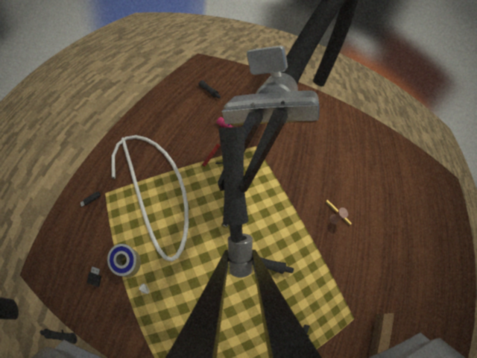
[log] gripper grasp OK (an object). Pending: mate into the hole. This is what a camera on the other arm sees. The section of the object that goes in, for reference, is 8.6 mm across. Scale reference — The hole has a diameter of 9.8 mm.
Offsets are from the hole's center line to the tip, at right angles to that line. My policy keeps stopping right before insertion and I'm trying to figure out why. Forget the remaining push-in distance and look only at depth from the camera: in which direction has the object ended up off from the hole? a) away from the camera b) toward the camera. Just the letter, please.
b

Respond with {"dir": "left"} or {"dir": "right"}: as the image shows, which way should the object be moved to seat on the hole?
{"dir": "right"}

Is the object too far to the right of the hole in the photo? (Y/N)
N
